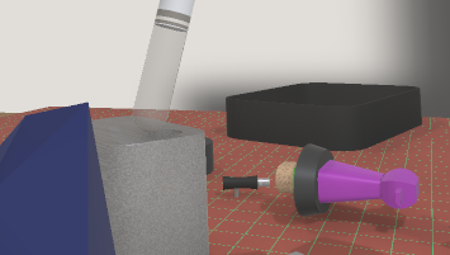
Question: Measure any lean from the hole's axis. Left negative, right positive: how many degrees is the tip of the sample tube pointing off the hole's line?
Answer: -16°
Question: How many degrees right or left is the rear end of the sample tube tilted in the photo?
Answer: 16° right.
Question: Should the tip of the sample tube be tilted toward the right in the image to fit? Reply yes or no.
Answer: yes
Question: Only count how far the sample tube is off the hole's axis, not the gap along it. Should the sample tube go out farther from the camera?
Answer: Yes
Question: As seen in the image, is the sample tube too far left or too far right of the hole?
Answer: Too far left
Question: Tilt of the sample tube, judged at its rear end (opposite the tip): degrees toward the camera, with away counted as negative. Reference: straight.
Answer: -5°
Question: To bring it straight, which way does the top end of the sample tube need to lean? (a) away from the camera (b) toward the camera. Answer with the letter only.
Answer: b
